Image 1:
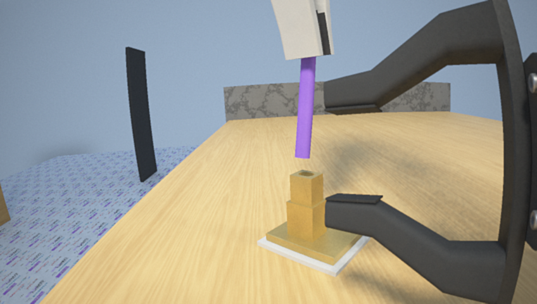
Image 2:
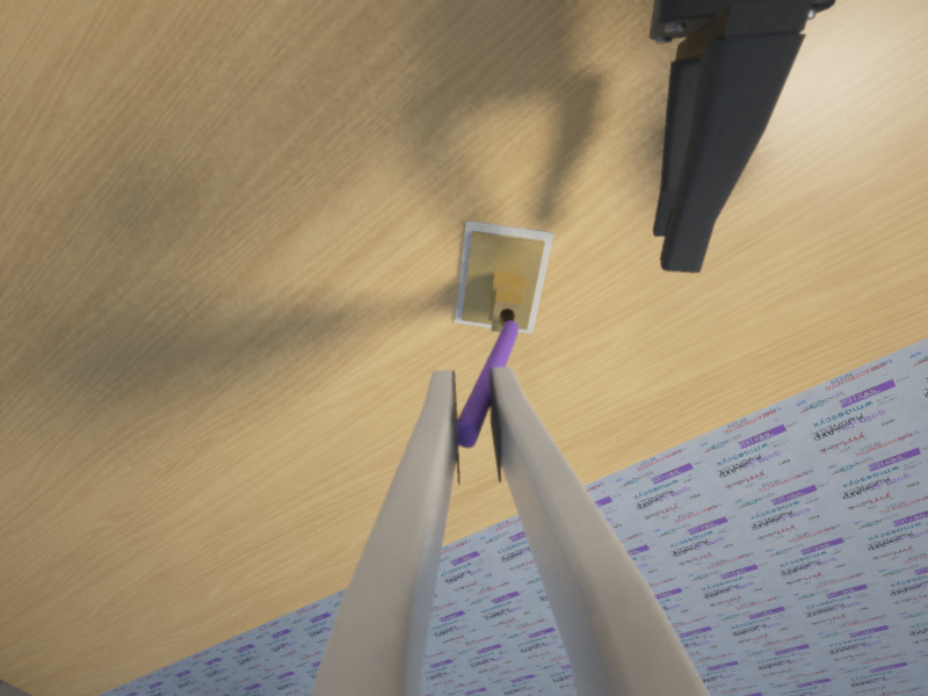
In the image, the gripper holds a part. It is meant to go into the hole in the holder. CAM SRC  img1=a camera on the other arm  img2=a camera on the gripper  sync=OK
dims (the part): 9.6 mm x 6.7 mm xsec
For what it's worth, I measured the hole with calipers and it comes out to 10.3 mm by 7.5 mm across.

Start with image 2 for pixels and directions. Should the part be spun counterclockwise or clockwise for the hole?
Clockwise

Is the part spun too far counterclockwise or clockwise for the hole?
Counterclockwise

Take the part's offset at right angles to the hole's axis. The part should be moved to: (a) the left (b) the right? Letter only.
a

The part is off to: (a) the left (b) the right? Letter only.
b

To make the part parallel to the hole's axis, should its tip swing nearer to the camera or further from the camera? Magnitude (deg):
Nearer, 2 degrees

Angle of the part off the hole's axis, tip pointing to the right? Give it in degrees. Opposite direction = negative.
10

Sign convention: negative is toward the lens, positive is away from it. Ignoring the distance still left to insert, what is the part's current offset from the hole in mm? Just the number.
1.7

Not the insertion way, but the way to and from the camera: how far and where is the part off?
1.7 mm too far from the camera
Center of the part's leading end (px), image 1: x=302, y=157
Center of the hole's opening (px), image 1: x=306, y=174
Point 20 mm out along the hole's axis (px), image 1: x=305, y=142
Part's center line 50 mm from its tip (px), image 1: x=307, y=75
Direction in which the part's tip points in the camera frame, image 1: [-0.06, 0.99, 0.10]
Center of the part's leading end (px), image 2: x=510, y=330
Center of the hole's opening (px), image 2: x=506, y=318
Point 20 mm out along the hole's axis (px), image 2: x=506, y=335
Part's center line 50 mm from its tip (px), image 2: x=488, y=380
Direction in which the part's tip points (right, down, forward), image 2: [0.26, -0.41, 0.88]
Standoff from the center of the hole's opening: 10.8 mm
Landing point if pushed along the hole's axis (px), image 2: x=510, y=321
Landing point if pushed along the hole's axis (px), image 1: x=302, y=174

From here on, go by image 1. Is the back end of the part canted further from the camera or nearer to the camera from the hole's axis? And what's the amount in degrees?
Further, 8 degrees

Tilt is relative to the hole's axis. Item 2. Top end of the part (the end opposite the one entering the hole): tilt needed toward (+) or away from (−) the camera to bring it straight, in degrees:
8°

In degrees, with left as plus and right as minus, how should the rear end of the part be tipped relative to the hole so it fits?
+6°

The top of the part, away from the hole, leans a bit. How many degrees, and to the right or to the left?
6° to the right
